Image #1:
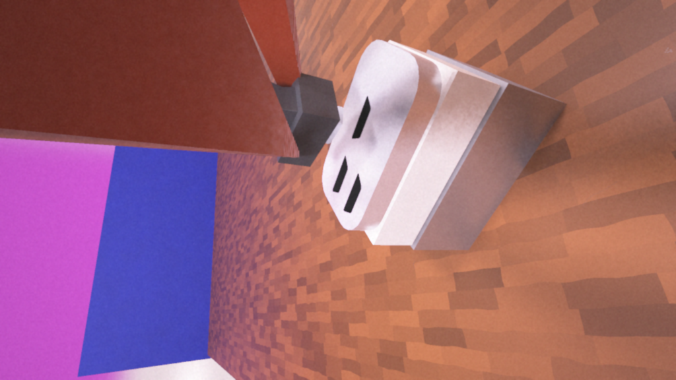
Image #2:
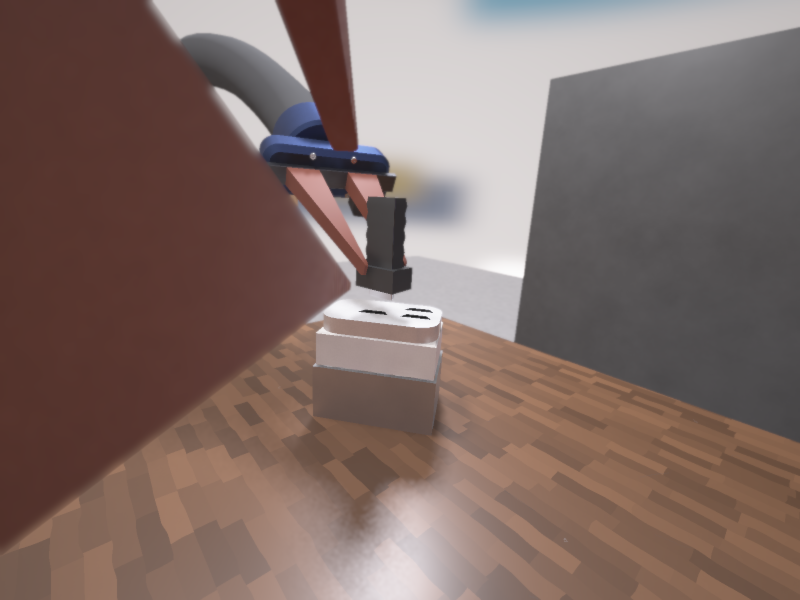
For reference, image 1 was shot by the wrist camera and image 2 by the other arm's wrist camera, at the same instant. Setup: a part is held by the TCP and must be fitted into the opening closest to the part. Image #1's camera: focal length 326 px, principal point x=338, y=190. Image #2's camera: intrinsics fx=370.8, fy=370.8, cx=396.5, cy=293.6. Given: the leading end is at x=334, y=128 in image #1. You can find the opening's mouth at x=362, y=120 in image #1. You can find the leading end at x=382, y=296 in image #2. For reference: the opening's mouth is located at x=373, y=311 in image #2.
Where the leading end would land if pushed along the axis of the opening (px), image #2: x=382, y=312
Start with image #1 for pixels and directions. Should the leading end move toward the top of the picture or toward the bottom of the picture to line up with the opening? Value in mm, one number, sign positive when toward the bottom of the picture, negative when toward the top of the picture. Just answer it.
-5.3
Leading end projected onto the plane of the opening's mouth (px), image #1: x=357, y=133
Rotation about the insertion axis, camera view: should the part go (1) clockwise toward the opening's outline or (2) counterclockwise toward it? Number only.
2
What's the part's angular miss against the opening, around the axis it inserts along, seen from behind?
26 degrees clockwise
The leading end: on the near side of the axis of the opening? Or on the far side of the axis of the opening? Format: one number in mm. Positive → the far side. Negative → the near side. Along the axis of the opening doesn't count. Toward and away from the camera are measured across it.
1.8
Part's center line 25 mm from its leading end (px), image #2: x=384, y=257
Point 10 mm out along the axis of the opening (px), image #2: x=374, y=296
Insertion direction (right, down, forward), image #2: [-0.05, 0.97, 0.25]
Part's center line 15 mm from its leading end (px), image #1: x=299, y=121
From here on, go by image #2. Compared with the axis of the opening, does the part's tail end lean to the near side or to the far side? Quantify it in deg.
1° to the near side
